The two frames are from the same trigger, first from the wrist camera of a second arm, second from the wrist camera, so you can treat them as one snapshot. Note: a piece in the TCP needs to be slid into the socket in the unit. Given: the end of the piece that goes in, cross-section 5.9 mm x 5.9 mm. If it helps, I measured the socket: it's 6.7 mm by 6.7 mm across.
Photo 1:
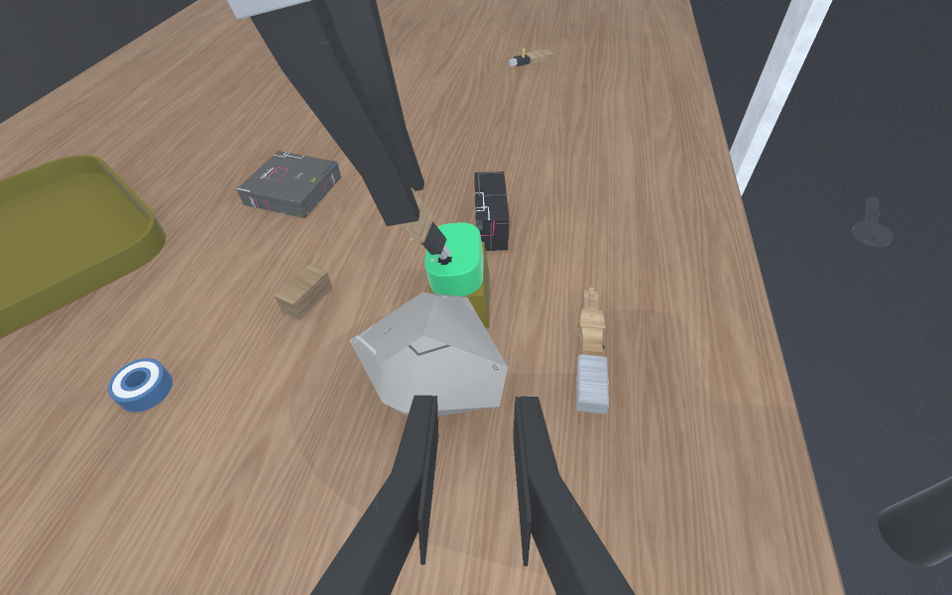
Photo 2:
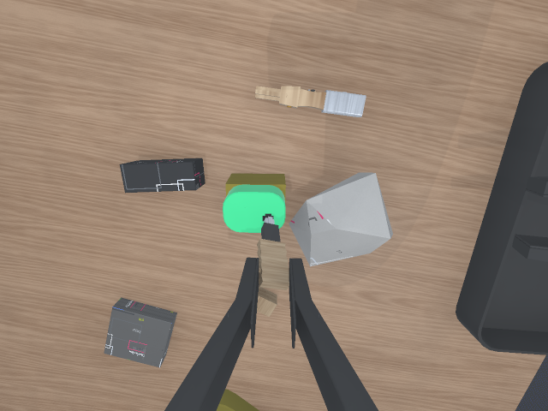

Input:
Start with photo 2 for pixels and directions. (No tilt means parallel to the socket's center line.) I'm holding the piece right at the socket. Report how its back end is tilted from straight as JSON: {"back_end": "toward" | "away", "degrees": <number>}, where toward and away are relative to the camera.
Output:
{"back_end": "away", "degrees": 20}
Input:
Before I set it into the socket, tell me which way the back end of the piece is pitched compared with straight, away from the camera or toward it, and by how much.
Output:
Away from the camera by 20°
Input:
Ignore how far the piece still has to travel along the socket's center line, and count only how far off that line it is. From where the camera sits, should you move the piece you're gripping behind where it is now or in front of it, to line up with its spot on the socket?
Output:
Behind
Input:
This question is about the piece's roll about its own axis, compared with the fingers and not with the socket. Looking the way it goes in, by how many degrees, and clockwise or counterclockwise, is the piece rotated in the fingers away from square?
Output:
It's rotated 19° clockwise away from square.
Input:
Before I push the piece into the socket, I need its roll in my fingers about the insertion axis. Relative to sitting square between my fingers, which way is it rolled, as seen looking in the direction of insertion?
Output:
Clockwise
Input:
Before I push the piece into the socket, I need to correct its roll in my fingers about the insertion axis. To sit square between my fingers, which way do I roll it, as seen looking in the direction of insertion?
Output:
Counterclockwise
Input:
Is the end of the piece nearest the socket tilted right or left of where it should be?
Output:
left
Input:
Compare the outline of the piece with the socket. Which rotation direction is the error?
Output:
Clockwise
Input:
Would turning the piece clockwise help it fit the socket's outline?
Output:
No.
